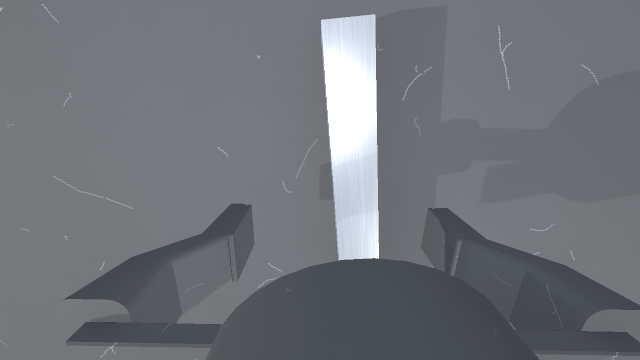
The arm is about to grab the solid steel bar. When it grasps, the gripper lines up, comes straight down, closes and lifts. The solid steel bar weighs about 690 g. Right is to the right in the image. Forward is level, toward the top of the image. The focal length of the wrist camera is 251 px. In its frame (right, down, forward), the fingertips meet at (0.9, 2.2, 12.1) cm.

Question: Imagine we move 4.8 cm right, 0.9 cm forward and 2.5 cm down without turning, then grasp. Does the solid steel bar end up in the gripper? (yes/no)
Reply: no
